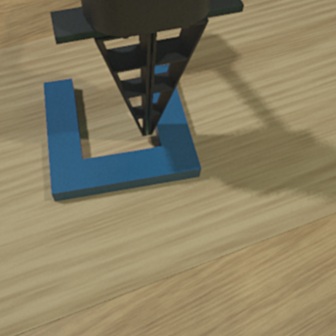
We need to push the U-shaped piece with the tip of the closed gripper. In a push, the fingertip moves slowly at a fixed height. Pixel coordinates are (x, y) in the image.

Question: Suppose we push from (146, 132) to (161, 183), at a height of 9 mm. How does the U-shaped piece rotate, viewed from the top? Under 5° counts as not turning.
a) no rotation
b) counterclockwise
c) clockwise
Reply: c
